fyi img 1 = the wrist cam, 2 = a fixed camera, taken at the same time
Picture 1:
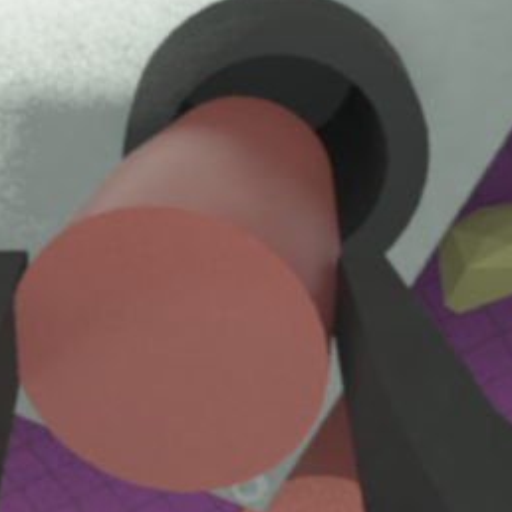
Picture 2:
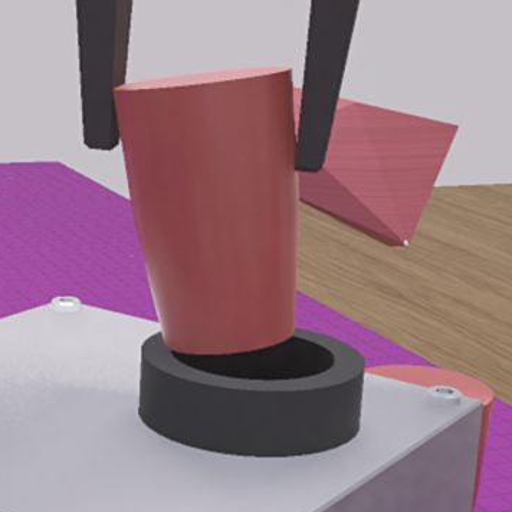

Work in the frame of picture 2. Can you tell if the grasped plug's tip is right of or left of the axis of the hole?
left
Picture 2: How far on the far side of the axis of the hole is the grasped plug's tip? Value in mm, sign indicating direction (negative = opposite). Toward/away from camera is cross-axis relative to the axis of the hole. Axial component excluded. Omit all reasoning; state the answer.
-1.0
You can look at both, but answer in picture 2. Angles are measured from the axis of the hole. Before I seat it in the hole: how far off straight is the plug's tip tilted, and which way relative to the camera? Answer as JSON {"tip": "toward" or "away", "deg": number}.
{"tip": "toward", "deg": 2}
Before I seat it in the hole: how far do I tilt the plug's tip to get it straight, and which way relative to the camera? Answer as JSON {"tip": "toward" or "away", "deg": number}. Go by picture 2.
{"tip": "away", "deg": 2}
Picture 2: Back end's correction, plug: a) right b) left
a
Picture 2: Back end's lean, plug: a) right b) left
b
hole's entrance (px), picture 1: (274, 164)
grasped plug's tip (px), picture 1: (242, 183)
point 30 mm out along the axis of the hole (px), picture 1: (282, 270)
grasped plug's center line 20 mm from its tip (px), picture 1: (213, 247)
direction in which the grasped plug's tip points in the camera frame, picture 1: [0.23, -0.45, 0.87]
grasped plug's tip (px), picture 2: (229, 336)
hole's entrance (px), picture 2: (252, 353)
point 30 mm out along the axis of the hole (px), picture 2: (263, 185)
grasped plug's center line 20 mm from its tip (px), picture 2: (217, 224)
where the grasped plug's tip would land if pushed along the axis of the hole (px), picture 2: (228, 353)
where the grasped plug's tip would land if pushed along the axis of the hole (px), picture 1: (241, 174)
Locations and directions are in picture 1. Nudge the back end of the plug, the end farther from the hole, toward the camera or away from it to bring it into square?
Away from it
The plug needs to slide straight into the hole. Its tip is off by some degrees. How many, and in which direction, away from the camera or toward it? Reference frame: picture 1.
2 degrees, away from the camera.
